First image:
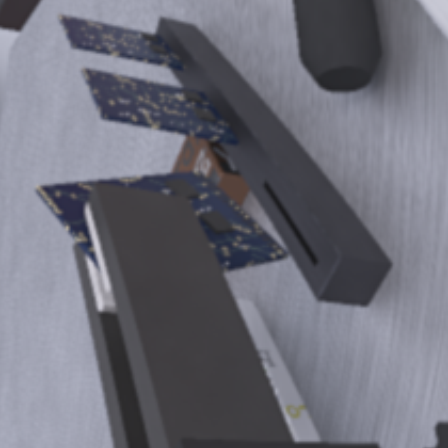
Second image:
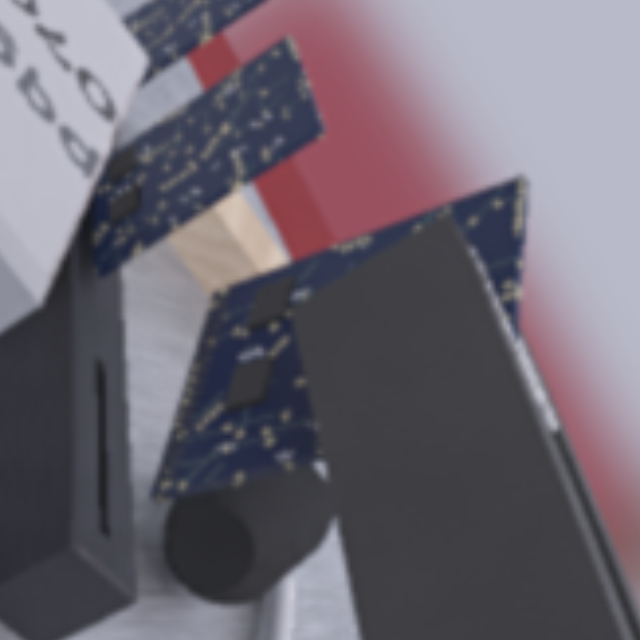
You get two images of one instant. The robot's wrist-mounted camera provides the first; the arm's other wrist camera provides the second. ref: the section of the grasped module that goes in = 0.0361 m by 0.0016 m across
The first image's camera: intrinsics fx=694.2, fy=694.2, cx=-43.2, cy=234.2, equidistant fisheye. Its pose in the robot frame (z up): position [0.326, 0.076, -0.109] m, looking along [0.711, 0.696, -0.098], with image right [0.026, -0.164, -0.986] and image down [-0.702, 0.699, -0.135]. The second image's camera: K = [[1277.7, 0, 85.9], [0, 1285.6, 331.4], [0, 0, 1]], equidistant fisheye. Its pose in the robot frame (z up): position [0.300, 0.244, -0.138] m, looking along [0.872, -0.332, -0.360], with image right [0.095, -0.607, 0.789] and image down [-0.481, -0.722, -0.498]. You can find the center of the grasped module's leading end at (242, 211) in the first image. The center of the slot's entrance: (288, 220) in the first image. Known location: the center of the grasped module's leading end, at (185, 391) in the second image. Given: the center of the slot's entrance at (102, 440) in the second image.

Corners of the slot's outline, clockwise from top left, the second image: (96, 355), (104, 364), (109, 539), (99, 530)
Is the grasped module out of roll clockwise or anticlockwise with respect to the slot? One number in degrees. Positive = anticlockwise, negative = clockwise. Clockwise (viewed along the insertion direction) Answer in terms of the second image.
0
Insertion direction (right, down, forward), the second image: [-0.79, 0.50, 0.36]
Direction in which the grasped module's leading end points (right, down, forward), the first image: [0.92, -0.12, 0.37]
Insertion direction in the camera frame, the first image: [0.99, 0.13, 0.10]
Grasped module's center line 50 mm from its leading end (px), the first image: (74, 235)
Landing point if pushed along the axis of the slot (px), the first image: (288, 219)
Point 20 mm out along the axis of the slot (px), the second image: (221, 370)
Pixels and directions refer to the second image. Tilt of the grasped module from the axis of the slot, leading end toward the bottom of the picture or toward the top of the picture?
Up
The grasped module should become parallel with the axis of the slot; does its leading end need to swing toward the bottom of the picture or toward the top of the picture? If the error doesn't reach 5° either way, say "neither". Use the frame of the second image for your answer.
Down
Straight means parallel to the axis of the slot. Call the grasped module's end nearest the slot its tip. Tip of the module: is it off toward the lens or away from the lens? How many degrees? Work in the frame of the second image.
Away from the lens, 19°
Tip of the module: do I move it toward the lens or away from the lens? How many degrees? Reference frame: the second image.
Toward the lens, 19°
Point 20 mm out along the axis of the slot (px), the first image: (222, 208)
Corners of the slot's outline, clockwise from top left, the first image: (265, 179), (318, 260), (314, 267), (262, 185)
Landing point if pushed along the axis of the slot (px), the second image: (102, 440)
